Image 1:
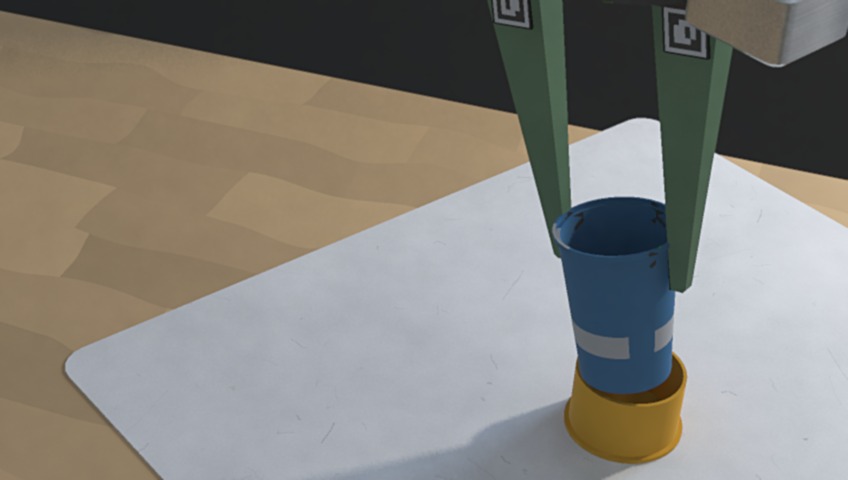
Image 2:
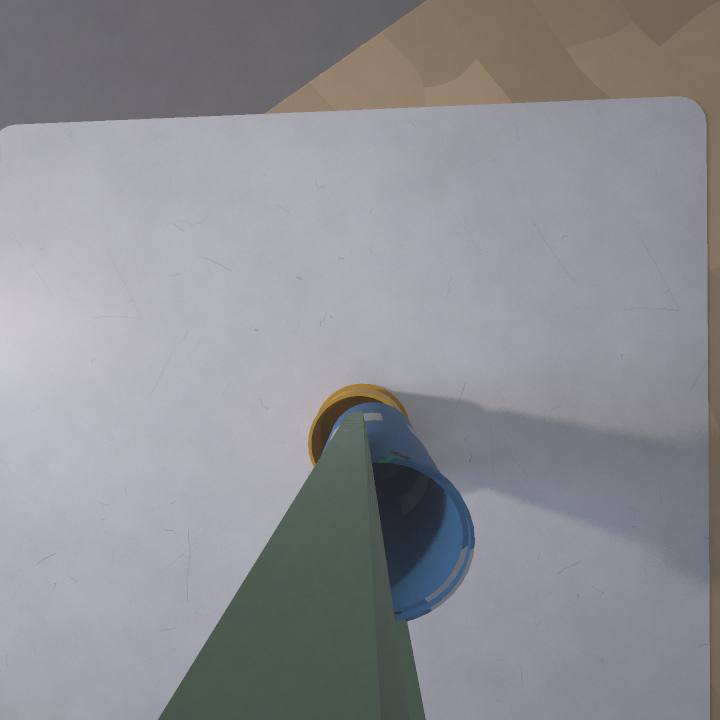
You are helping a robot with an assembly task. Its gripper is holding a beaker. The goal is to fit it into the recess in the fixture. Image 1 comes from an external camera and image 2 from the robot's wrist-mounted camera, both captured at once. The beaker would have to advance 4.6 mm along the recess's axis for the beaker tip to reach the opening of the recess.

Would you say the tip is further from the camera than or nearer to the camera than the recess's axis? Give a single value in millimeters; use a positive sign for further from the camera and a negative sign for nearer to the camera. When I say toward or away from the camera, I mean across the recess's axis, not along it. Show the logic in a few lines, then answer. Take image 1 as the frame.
Image 1: tip at (625, 368), recess at (631, 369)
Image 2: tip at (372, 443), recess at (359, 444)
Let g be the gap along the axis, d the offset away from image 1's camera, and s the offset to the right in image 1
s ≈ -2.3 mm
In image 1 it looks 0.1 mm out along the axis: 0.78 g + 0.63 d = 0.1
In image 2 it looks 5.2 mm across the axis (right is positive): -0.61 d - 0.79 s = 5.2
Solving: g = 4.6 mm, d = -5.5 mm
So: -5.5

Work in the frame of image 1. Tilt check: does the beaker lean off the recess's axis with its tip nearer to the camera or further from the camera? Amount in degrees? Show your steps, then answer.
If it were straight, the beaker would be seen about 51° from end-on
It's seen about 57° from end-on
Its tail end leans 57 - 51 = 6° further from the camera, so its tip points nearer to the camera
So: 6° nearer

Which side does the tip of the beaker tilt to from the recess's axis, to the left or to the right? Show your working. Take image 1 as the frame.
Tip at (625, 368)
50 mm back along its center line: (619, 254)
If it were straight, that would be at (642, 262)
The difference has a component of 24.8 px to the left
At about 2.75 px/mm, that's 24.8 / 2.75 = 9.0 mm
Its tail end leans asin(9.0 / 50) = 10° that way, so its tip points to the right
So: right

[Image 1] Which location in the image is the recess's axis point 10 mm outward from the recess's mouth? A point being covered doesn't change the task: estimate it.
(634, 349)

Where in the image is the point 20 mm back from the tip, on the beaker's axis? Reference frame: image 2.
(374, 466)

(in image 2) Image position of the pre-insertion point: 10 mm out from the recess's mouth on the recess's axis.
(357, 449)

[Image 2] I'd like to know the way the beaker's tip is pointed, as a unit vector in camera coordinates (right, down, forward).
[0.00, -0.20, 0.98]

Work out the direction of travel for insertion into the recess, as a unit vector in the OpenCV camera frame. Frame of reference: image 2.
[0.05, 0.00, 1.00]

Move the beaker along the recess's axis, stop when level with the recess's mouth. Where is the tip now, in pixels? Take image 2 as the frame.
(372, 440)

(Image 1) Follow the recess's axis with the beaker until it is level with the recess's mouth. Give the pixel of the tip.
(624, 377)

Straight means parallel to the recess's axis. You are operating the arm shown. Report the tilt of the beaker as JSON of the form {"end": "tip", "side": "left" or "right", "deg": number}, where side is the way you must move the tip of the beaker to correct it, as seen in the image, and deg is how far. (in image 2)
{"end": "tip", "side": "right", "deg": 3}

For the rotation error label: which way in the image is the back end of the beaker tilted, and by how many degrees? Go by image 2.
Right, 3°
